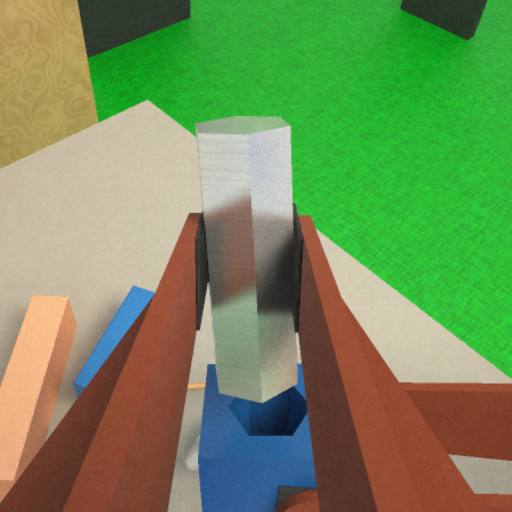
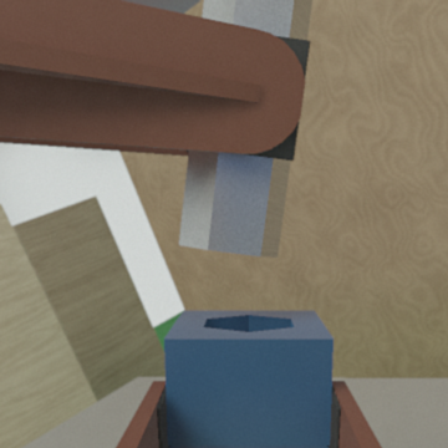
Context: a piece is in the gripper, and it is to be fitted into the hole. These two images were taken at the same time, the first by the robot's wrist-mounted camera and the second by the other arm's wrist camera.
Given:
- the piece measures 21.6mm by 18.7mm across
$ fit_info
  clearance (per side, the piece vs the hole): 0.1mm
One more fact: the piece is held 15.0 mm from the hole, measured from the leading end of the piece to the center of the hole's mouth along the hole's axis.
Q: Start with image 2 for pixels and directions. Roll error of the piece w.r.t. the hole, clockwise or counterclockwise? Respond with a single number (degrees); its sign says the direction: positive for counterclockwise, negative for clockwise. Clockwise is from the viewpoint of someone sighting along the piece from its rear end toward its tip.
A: -21.8
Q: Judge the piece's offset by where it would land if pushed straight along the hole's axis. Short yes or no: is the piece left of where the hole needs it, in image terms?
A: Yes
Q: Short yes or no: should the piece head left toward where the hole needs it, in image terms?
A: No
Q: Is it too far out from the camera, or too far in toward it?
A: Too far out from the camera, 4 mm.
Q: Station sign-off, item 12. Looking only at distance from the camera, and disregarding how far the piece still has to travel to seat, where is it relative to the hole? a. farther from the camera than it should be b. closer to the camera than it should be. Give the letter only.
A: a
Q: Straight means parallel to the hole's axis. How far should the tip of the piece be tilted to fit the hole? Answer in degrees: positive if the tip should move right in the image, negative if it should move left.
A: +7.4°
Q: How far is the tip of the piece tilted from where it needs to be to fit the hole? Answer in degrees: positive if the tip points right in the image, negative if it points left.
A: -7.4°
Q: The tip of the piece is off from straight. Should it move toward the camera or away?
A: away
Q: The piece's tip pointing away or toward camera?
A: toward
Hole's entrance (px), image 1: (269, 406)
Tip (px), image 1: (255, 374)
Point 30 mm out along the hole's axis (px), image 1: (269, 313)
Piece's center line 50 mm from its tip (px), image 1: (244, 177)
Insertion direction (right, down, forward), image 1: [0.02, 0.90, 0.44]
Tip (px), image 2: (229, 251)
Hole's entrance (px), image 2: (248, 322)
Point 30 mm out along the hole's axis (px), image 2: (248, 177)
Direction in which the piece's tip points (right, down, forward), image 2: [-0.13, 0.97, 0.21]
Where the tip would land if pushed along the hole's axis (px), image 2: (229, 320)
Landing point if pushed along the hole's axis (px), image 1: (255, 419)
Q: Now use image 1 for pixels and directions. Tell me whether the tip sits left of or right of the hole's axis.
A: Left
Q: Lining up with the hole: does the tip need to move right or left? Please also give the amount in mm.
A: Right, 4 mm
